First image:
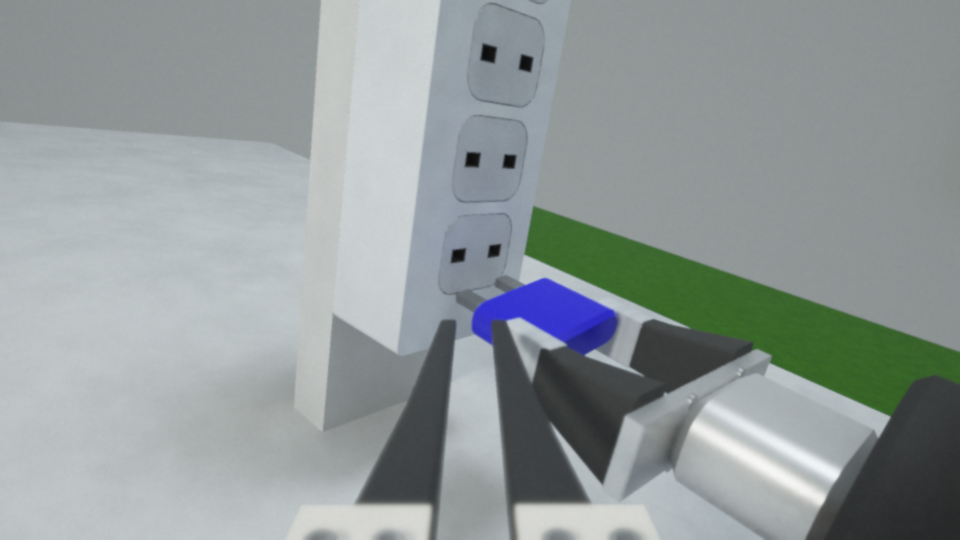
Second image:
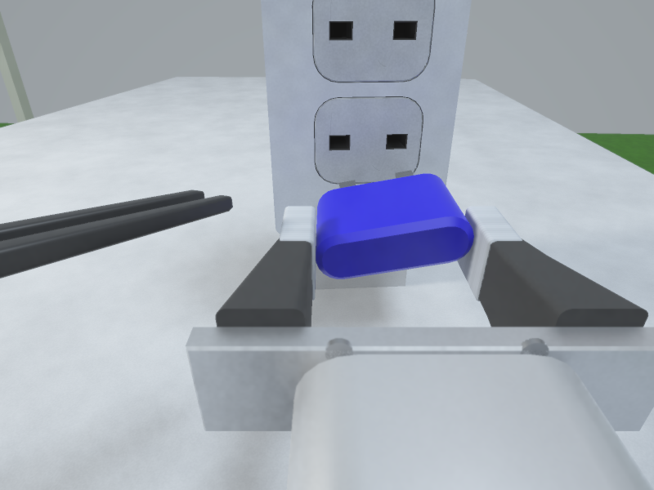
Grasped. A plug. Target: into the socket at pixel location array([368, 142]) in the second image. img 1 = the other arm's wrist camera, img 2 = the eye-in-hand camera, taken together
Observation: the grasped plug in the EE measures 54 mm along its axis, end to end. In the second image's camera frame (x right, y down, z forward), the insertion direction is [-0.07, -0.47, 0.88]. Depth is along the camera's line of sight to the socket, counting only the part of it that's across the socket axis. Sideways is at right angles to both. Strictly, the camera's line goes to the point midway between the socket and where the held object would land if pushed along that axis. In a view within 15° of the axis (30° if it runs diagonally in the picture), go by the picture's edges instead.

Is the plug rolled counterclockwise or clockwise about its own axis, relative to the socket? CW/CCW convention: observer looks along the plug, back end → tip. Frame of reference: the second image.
counterclockwise
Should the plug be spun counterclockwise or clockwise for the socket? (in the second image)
Clockwise
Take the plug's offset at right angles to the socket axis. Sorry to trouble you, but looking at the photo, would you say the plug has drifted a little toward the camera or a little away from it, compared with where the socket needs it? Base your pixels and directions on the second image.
away
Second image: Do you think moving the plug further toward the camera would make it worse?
No
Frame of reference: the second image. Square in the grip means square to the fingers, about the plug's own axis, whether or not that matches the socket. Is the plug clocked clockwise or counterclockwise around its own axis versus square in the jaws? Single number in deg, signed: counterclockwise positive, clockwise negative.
11
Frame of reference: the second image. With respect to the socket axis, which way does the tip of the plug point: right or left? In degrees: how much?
5° right
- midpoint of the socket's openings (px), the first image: (477, 253)
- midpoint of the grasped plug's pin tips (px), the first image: (480, 287)
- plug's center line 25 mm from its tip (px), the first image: (523, 311)
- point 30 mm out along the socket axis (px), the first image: (534, 275)
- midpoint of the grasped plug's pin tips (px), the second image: (375, 180)
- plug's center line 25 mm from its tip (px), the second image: (382, 208)
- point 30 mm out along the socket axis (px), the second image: (382, 165)
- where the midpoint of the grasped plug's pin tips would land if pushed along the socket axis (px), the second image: (374, 178)
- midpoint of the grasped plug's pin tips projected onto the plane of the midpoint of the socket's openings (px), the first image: (476, 285)
